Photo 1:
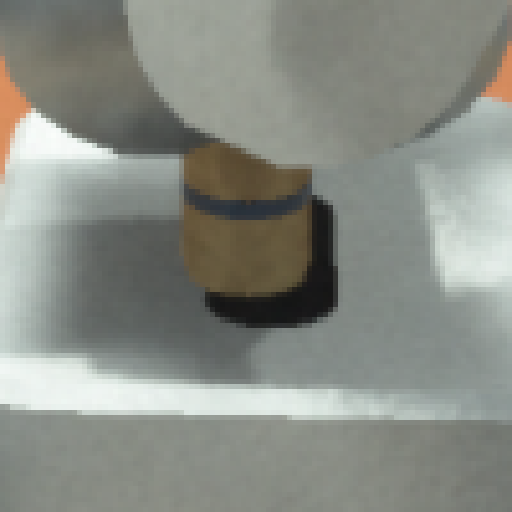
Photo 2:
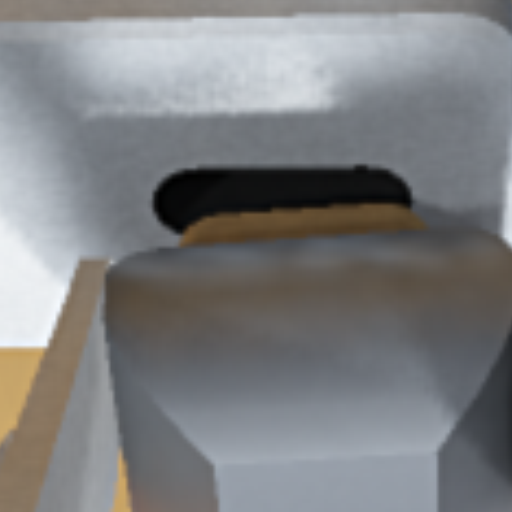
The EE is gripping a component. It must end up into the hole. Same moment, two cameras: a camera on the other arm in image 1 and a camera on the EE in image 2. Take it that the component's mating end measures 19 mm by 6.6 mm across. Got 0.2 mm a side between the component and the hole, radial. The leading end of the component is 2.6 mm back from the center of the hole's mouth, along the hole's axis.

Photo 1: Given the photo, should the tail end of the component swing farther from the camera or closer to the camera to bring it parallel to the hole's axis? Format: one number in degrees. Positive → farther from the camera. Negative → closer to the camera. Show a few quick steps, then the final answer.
Leading end at [243, 220]
10 mm back along its center line: [244, 50]
If it were straight, that would be at [244, 47]
The difference has a component of 2.8 px closer to the camera
At about 6.12 px/mm, that's 2.8 / 6.12 = 0.5 mm
Its tail end leans asin(0.5 / 10) = 3° that way, so its leading end points farther from the camera
Answer: +3
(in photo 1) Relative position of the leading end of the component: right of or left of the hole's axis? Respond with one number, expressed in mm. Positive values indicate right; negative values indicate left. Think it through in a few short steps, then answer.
Leading end at [243, 220], hole at [271, 254]
Gap along the axis ≈ 2.6 mm
Pushed straight in, it lands at [243, 264]
Its miss has a component of 28.0 px left
Scale that way ≈ 18.25 px/mm
Offset = 28.0 / 18.25 = 1.5 mm
Answer: -1.5
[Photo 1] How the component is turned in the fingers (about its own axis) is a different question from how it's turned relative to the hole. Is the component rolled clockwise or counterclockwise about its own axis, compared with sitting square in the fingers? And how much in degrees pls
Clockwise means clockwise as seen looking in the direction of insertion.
3 deg counterclockwise
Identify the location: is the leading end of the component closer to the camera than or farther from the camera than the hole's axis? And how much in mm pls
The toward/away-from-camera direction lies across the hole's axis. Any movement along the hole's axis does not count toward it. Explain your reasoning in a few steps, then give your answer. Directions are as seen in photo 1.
Photo 1: leading end at [243, 220], hole at [271, 254]
Photo 2: leading end at [302, 240], hole at [281, 202]
Let g be the gap along the axis, d the offset away from photo 1's camera, and s the offset to the right in photo 1
s ≈ -1.5 mm
In photo 1 it looks 1.8 mm out along the axis: 0.92 g + 0.4 d = 1.8
In photo 2 it looks 1.5 mm across the axis (right is positive): -1.0 d - 0.02 s = 1.5
Solving: g = 2.6 mm, d = -1.5 mm
Answer: 1.5 mm closer
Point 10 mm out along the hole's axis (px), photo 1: [272, 83]
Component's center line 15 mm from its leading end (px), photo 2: [316, 387]
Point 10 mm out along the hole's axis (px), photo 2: [283, 295]
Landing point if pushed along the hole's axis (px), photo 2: [301, 217]
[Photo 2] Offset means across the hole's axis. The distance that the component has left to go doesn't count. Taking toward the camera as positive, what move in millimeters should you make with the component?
1.5 mm
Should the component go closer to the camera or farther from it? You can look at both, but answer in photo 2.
Closer
